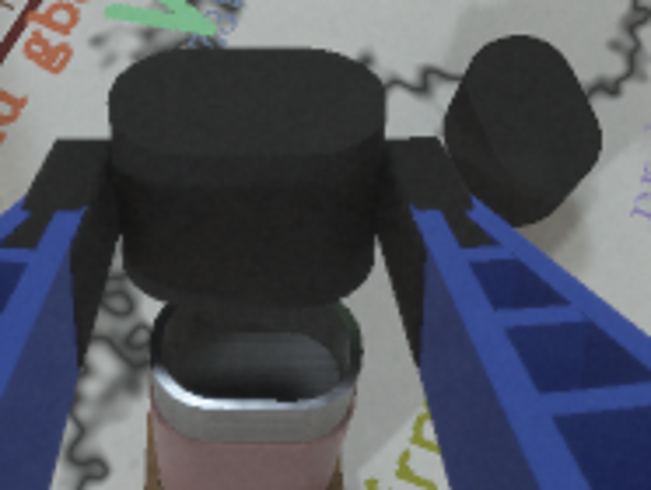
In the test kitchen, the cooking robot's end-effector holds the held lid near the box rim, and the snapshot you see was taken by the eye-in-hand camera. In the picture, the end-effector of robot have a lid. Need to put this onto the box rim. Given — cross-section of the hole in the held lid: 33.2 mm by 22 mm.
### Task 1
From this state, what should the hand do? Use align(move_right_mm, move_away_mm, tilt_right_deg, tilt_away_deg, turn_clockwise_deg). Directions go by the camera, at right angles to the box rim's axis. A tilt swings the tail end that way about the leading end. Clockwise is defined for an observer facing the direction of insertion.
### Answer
align(2.4, -8.8, 3, -18, 0)
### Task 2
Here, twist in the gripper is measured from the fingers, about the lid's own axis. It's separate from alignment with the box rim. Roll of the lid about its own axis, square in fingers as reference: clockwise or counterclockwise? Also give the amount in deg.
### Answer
0°
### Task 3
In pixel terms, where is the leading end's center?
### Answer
(248, 249)
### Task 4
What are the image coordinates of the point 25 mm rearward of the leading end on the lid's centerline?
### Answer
(247, 107)
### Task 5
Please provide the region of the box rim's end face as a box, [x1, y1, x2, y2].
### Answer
[149, 285, 363, 409]
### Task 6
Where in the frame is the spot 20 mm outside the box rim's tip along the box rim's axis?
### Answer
(262, 285)
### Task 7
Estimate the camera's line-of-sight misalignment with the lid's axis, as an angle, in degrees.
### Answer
47°
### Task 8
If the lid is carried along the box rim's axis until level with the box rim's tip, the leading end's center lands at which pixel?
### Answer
(245, 294)
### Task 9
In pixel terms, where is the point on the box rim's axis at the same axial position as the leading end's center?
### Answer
(260, 305)
